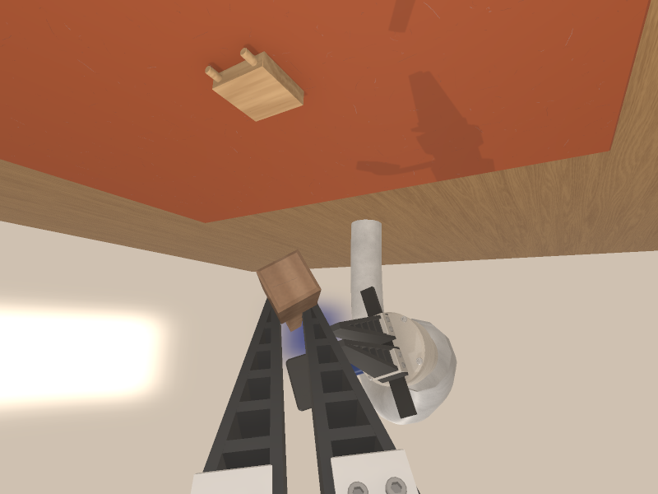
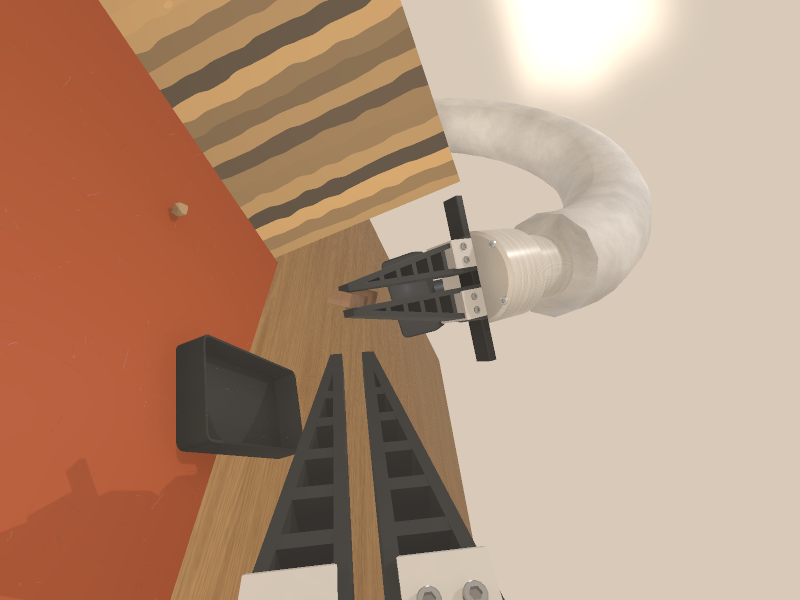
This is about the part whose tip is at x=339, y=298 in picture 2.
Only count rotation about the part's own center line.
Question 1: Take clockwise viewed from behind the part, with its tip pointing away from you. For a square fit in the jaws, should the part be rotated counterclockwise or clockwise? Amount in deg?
clockwise, 24°

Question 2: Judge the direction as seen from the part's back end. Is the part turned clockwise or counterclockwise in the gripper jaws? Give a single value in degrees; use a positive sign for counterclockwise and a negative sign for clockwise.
24

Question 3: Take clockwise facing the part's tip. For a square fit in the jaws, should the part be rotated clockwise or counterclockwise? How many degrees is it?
counterclockwise, 24°

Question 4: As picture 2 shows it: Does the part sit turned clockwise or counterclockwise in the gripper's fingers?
clockwise

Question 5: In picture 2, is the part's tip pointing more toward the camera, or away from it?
toward
